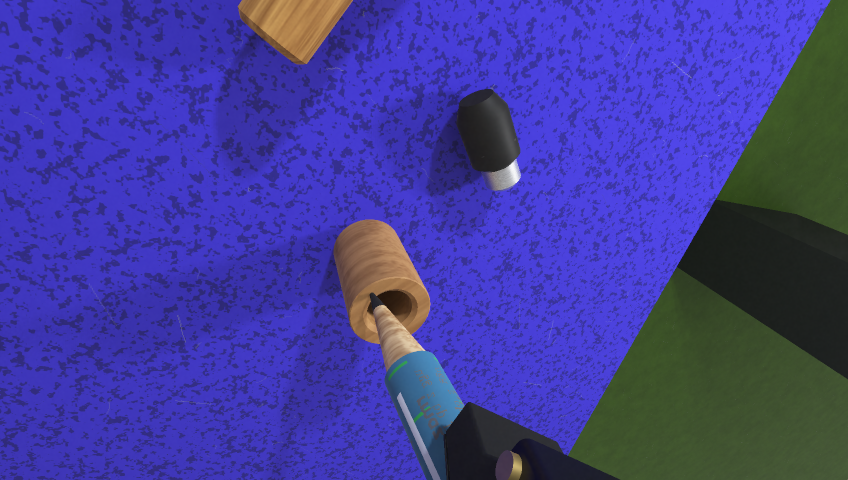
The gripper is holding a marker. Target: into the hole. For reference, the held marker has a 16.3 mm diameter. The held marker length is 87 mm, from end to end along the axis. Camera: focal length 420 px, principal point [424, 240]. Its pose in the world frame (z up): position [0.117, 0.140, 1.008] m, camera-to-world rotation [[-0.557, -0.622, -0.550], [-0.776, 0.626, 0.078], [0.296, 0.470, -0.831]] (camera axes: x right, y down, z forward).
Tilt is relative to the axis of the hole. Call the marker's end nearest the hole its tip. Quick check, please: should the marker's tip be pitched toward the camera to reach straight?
No
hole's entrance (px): [390, 312]
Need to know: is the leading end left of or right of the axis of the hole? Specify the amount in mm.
4.3 mm left
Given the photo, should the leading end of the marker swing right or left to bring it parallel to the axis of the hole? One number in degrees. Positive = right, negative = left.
6
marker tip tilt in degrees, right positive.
-6
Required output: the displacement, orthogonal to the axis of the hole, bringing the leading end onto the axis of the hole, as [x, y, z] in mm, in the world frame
[-11.9, 0.4, 0.0]
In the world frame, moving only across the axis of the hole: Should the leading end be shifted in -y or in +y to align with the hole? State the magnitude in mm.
0.4 mm +y
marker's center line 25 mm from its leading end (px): [397, 344]
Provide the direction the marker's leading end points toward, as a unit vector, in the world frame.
[0.13, 0.05, -0.99]
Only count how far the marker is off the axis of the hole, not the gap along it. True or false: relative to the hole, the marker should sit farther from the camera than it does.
True
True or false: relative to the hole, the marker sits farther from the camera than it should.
False
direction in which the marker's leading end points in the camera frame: [-0.41, -0.51, 0.76]
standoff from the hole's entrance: 0.3 mm
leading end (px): [371, 294]
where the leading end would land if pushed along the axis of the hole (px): [371, 293]
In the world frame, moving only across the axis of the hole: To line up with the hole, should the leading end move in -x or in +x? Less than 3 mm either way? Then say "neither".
-x
